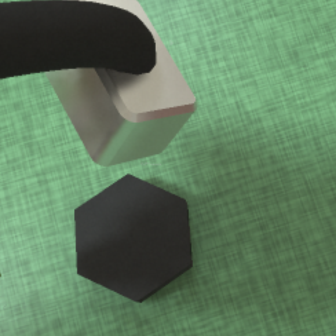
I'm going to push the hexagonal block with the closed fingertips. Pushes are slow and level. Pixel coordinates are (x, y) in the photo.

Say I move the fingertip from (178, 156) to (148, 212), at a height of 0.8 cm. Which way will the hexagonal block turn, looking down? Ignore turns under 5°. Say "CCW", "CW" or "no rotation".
no rotation
